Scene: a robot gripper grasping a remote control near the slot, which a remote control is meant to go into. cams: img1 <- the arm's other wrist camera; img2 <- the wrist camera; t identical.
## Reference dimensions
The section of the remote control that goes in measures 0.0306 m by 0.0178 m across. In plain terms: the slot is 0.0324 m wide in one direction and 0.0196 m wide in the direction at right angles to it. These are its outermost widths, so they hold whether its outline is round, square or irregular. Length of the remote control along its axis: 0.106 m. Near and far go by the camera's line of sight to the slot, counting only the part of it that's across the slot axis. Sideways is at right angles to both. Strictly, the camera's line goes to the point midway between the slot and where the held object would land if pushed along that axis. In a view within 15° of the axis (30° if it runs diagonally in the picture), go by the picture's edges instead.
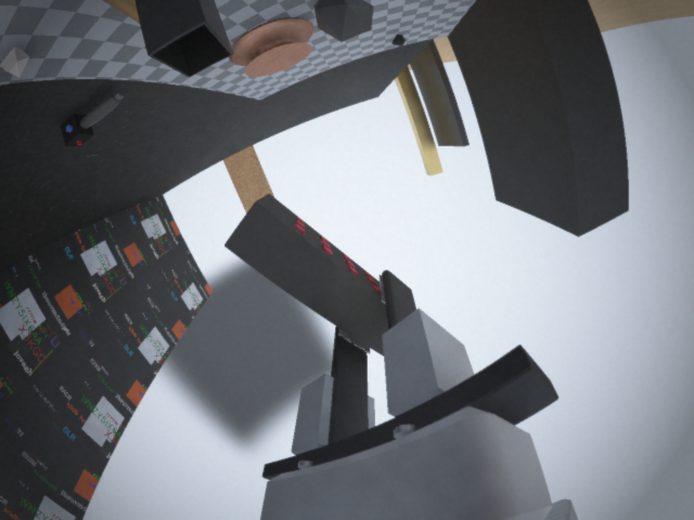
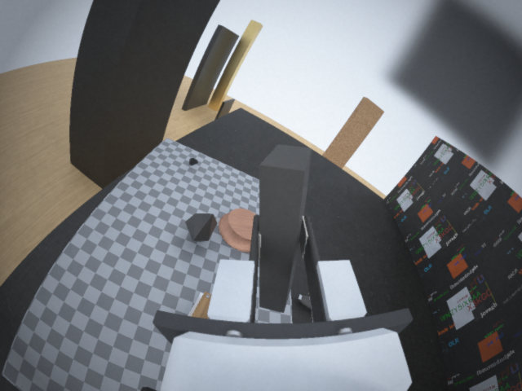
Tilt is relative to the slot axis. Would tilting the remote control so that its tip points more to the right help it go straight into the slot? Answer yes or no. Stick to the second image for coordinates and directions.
no
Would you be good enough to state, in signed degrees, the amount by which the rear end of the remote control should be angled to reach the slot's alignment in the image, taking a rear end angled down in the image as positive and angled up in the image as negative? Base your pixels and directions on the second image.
+7.0°
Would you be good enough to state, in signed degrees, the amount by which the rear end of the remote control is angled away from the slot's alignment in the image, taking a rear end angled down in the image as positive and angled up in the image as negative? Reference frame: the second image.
-7.0°
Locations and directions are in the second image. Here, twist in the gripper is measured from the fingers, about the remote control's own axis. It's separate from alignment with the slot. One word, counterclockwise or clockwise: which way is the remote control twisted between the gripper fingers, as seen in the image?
clockwise
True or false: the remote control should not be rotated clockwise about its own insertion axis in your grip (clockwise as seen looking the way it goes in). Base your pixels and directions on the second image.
True
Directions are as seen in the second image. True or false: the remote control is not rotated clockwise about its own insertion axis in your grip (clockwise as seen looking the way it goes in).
False
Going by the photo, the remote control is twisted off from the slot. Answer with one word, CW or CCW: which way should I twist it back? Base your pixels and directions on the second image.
CCW
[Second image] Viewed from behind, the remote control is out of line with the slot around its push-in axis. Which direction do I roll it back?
Counterclockwise
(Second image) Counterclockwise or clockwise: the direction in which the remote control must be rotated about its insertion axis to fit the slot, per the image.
counterclockwise
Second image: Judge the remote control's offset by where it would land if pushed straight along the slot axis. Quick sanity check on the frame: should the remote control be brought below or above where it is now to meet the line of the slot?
Above
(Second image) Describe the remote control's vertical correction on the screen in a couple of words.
Move it up
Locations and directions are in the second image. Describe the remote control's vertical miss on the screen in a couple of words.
Too far down
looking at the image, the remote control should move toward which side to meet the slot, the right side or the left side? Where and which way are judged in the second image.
the left side
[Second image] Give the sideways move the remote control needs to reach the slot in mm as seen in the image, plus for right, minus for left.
-3.0 mm
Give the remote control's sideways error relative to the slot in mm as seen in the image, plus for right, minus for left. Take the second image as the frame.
+3.0 mm
